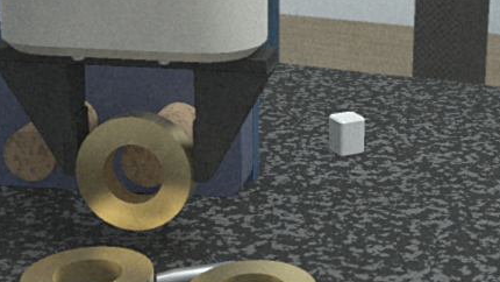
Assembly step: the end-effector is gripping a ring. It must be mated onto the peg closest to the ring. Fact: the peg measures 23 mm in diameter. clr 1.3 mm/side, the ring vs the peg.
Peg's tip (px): [147, 162]
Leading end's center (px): [142, 166]
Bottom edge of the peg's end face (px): [148, 186]
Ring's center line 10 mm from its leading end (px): [134, 173]
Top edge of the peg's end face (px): [145, 136]
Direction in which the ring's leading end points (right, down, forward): [0.07, -0.19, 0.98]
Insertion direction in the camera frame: [0.05, -0.25, 0.97]
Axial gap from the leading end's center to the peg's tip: 8.3 mm
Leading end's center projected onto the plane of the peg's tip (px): [148, 159]
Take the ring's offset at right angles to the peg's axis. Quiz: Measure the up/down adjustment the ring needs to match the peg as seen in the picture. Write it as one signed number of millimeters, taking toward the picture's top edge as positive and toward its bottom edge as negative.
-1.1 mm
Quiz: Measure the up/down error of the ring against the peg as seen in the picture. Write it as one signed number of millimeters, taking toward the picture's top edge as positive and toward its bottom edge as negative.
+1.1 mm
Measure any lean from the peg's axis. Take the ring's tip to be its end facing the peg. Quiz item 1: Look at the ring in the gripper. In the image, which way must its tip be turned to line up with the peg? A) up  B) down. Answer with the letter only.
A
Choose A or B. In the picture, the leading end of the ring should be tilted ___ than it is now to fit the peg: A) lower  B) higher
B
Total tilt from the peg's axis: 3°
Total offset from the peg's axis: 1.2 mm
